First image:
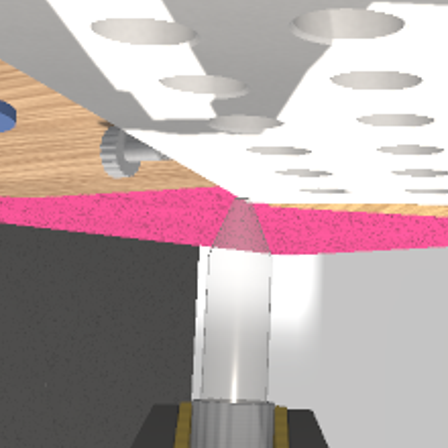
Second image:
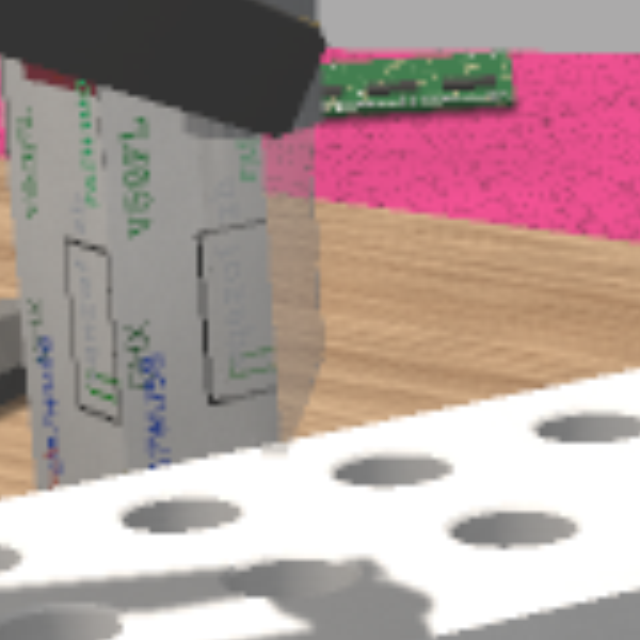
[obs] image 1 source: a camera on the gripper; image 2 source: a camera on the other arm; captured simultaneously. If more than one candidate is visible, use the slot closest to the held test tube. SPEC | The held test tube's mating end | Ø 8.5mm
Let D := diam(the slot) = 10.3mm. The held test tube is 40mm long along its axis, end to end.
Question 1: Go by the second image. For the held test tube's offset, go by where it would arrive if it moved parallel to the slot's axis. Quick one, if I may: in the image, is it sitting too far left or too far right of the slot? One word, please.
left
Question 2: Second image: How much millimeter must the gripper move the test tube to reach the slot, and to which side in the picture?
0.7 mm to the right
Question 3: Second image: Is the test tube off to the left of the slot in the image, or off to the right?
It's off to the left.
